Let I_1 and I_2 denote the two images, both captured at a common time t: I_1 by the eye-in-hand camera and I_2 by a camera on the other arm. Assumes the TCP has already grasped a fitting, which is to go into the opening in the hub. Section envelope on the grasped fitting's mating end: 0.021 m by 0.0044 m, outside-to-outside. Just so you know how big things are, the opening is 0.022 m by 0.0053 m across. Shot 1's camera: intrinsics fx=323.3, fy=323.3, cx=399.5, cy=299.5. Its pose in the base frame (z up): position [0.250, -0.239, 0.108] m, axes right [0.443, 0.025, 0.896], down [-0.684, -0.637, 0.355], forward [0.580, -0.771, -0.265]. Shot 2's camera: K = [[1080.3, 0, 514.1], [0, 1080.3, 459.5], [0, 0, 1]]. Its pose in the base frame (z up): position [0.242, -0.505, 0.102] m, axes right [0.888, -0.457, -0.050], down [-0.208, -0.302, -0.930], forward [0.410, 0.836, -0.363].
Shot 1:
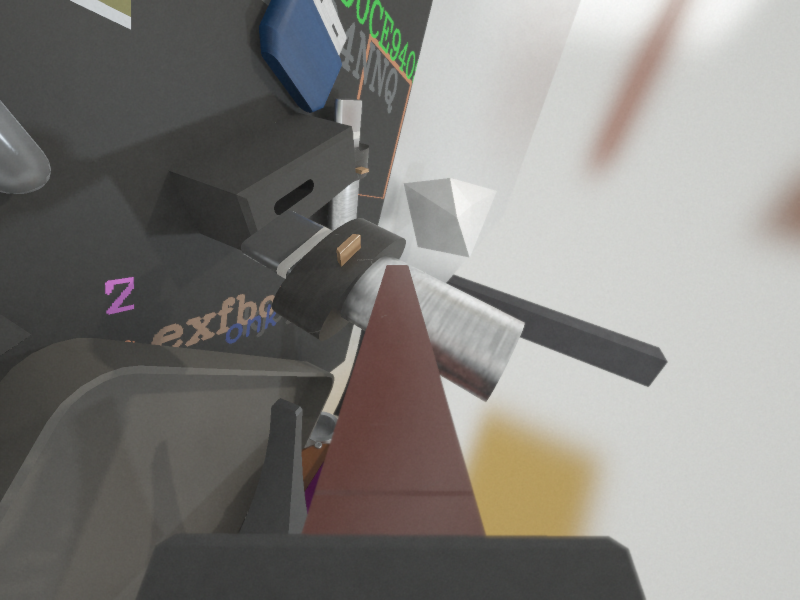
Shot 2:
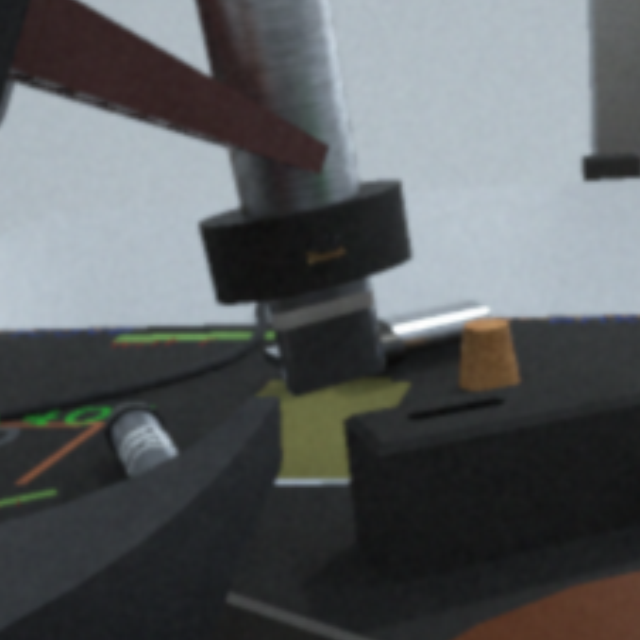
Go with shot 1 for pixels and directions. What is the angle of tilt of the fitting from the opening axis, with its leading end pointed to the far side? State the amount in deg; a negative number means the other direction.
1.1

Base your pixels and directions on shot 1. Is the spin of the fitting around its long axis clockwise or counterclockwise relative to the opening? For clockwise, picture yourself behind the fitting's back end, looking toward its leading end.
Counterclockwise

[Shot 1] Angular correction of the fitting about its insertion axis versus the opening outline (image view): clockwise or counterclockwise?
clockwise

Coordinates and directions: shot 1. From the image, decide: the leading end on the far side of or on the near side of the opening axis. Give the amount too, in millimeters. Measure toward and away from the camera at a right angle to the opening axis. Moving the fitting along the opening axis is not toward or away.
19.9 mm to the near side

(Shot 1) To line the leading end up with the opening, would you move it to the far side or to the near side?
Far side
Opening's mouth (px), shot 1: [295, 196]
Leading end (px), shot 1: [267, 230]
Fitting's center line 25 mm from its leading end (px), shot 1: [334, 266]
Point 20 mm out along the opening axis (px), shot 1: [342, 212]
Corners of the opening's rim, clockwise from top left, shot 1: [272, 203], [312, 176], [314, 190], [276, 217]
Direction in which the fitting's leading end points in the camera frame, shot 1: [-0.85, -0.46, 0.27]
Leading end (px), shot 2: [337, 380]
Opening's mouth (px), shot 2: [456, 409]
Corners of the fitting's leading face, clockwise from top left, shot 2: [288, 391], [378, 365], [385, 370], [294, 397]
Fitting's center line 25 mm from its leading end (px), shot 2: [314, 260]
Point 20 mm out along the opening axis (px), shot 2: [449, 316]
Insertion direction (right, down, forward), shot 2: [0.05, 0.93, 0.36]
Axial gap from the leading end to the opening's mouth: 9.4 mm
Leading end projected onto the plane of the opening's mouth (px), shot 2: [342, 424]
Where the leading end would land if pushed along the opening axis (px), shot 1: [243, 221]
